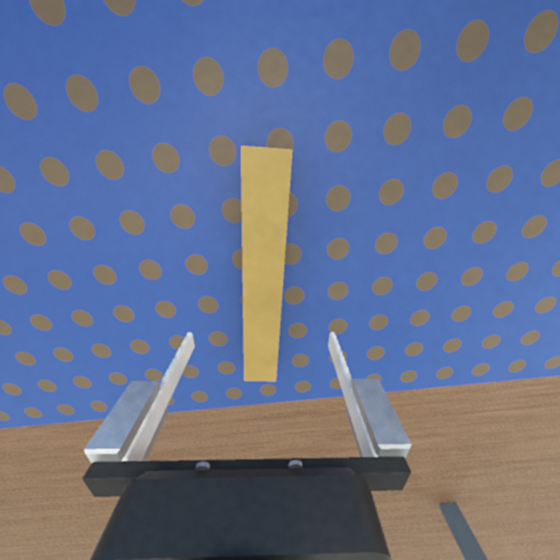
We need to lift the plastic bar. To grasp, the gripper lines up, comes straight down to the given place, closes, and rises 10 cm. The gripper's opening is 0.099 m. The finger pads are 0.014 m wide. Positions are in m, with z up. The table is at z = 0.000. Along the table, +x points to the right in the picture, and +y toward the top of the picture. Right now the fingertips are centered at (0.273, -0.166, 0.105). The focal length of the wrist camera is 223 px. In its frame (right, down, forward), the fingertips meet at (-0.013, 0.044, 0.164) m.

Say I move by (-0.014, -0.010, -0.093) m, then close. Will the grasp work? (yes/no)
yes

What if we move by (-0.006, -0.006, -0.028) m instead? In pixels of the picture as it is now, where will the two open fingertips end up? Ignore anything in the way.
(199, 323) and (314, 323)

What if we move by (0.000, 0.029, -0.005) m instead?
(189, 301) and (330, 302)

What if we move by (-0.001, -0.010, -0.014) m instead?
(200, 337) and (322, 336)

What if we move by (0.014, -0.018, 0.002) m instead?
(214, 359) and (344, 359)
